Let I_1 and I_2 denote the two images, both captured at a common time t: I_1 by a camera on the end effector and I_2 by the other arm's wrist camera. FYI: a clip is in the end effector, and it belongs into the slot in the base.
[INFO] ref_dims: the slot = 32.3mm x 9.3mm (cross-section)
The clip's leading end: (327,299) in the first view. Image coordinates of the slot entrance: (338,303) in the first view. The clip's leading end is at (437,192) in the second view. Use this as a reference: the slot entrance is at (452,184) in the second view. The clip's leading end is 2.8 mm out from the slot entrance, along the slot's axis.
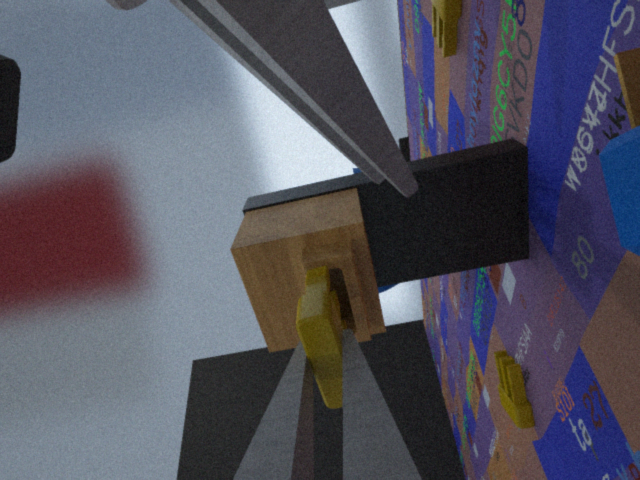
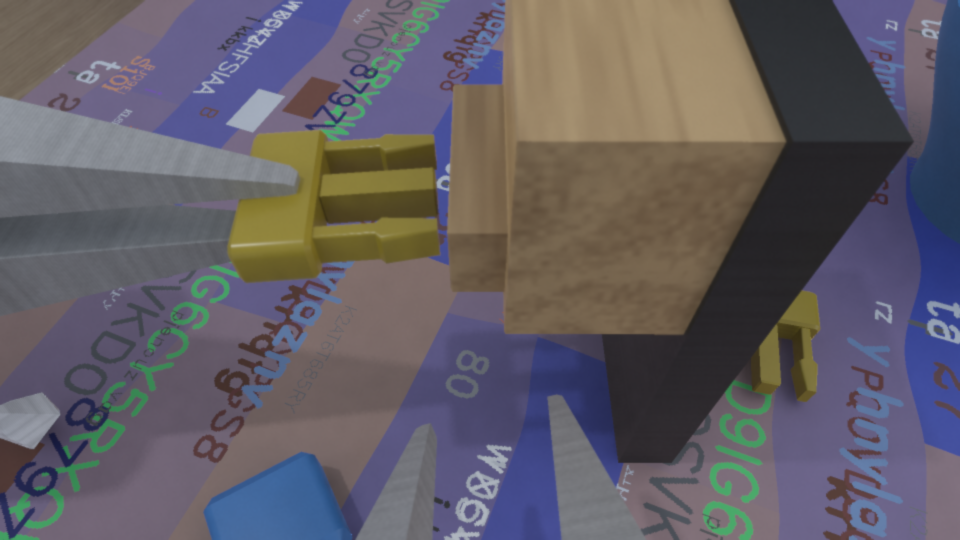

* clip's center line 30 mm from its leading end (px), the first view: (328,348)
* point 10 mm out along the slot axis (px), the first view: (338,319)
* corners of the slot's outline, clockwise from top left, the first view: (316,271), (341,267), (357,333), (335,337)
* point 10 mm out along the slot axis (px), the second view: (405,184)
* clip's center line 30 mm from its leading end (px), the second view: (289,202)
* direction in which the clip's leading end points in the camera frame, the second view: [1.00, -0.07, 0.02]
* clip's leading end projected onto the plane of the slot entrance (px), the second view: (450,192)
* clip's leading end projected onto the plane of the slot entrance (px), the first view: (327,294)

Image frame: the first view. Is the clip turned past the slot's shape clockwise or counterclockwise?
counterclockwise

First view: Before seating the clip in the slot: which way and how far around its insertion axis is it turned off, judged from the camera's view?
counterclockwise 3.3°

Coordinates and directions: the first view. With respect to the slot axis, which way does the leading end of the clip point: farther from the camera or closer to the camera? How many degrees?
farther, 4.2 degrees

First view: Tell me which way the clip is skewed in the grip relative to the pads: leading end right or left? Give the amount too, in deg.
left, 1.7 degrees

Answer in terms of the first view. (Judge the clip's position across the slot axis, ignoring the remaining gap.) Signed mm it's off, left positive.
4.2 mm

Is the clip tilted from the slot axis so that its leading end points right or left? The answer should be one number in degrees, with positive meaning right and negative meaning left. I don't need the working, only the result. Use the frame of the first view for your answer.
-0.6

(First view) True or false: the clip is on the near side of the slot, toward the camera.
True

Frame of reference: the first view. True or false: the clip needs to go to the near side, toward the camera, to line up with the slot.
False

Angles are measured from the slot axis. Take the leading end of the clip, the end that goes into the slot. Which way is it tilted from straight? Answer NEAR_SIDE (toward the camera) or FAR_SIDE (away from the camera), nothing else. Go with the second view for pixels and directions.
FAR_SIDE

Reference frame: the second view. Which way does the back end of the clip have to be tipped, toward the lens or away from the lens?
Away from the lens

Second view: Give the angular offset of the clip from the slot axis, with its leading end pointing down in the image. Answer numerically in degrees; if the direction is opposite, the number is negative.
-3.9

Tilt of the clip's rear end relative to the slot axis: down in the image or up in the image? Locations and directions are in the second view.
down

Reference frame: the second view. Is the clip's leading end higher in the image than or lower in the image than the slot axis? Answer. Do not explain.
lower
